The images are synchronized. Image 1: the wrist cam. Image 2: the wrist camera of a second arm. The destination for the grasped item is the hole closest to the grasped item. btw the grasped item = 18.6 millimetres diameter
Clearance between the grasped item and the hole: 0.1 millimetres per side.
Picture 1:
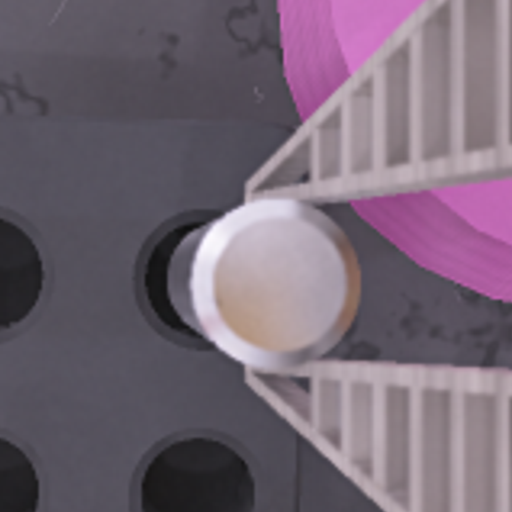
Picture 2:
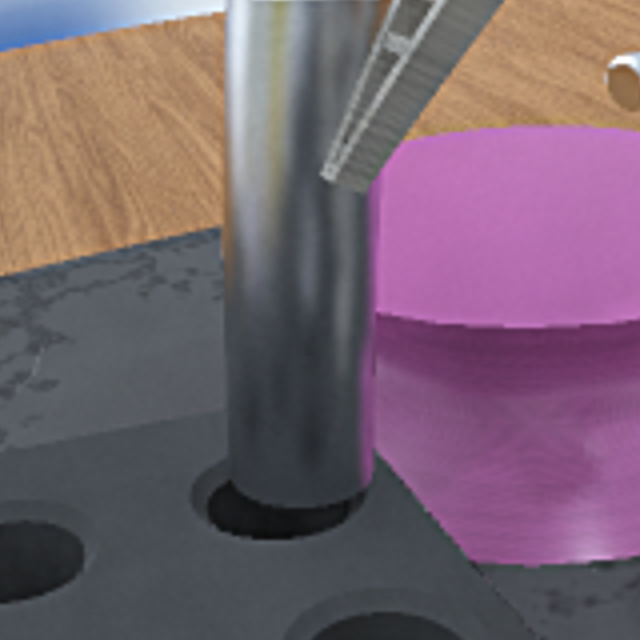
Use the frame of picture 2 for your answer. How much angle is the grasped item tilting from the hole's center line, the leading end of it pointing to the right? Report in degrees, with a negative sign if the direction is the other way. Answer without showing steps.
-1
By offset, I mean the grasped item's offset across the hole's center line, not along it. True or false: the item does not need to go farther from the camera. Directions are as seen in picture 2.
True
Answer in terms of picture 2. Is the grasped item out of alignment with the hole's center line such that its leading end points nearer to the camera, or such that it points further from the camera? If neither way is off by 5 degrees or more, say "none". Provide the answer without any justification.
none
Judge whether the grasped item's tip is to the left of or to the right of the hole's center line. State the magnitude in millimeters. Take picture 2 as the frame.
Right, 3.1 mm
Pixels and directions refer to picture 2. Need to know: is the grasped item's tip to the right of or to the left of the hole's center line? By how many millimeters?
Right, 3.1 mm
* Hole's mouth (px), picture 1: (203, 279)
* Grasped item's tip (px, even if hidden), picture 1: (224, 279)
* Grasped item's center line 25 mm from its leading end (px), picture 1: (240, 281)
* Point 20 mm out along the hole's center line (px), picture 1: (211, 282)
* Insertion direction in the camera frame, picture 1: [-0.04, -0.04, 1.00]
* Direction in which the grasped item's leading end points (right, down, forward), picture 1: [-0.06, -0.03, 1.00]
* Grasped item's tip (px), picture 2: (301, 484)
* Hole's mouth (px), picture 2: (278, 491)
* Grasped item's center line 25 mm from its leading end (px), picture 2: (300, 302)
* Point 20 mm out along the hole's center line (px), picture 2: (272, 348)
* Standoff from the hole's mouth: 0.3 mm
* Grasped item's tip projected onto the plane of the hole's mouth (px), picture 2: (301, 486)
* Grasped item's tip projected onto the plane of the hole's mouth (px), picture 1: (224, 279)
